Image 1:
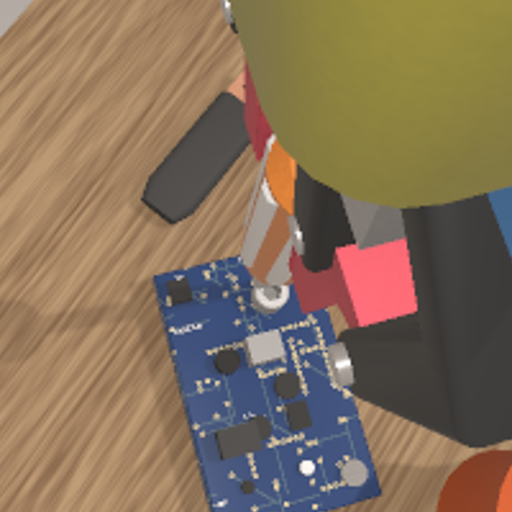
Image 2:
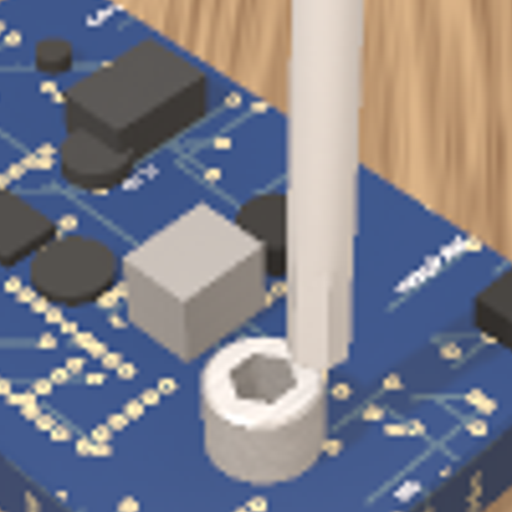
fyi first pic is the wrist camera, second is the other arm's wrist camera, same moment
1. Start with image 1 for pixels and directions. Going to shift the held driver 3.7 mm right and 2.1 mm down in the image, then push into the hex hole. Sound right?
Not yet. Tilt the held driver's rear end 5.4° right and 5.8° up in the image, pivoting on its tip. Then make that move, and push it straight in.
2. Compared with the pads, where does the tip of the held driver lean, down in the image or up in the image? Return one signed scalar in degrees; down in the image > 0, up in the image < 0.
-7.6
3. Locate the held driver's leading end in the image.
[260, 280]
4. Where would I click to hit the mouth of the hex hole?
[272, 291]
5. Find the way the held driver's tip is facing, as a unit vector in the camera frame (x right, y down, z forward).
[-0.04, 0.21, 0.98]
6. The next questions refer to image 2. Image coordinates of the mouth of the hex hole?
[262, 378]
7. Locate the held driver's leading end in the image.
[317, 354]
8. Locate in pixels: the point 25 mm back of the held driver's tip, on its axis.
[325, 83]
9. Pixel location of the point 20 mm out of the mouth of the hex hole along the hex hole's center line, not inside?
[256, 192]
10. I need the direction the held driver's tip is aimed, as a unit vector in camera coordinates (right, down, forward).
[-0.02, 0.81, 0.59]
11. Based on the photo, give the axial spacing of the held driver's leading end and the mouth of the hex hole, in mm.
2.7 mm
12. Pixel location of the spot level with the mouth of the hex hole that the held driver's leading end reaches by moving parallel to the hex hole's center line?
[317, 377]
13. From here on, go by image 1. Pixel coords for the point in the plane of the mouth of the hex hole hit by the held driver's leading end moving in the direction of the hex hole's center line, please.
[258, 283]
